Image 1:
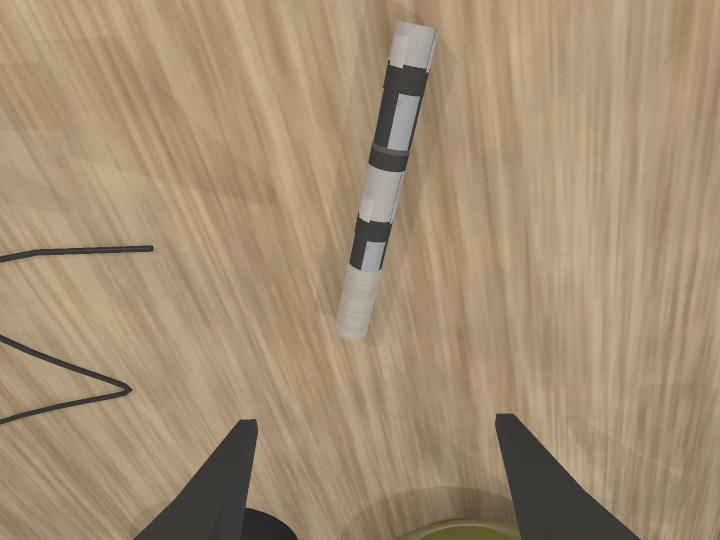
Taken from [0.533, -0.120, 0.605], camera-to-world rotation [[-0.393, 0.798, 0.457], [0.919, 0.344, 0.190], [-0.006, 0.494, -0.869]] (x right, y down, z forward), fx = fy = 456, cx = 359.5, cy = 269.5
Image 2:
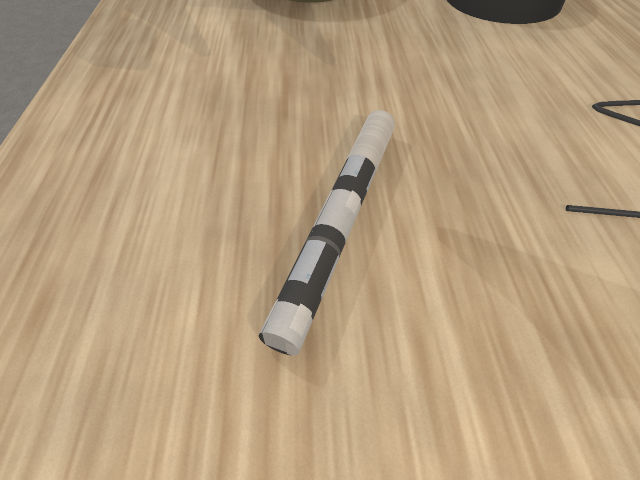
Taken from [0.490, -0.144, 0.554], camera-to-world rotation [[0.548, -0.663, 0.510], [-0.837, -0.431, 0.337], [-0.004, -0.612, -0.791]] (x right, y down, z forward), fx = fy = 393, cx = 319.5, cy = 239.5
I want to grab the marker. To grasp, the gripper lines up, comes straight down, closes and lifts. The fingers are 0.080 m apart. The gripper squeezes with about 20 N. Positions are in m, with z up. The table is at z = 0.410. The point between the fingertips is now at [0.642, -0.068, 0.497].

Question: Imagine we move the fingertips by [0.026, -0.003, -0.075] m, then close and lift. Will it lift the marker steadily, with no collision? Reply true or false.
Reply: false

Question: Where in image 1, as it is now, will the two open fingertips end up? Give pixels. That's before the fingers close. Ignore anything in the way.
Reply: [266, 339] and [425, 334]

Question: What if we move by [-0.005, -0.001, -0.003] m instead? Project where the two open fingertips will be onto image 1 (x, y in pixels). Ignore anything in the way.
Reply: [262, 406] and [500, 400]

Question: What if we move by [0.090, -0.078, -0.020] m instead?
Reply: [31, 470] and [215, 467]

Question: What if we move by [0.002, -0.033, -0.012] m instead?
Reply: [171, 375] and [401, 369]

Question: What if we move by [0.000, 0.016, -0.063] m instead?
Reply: [318, 327] and [491, 322]
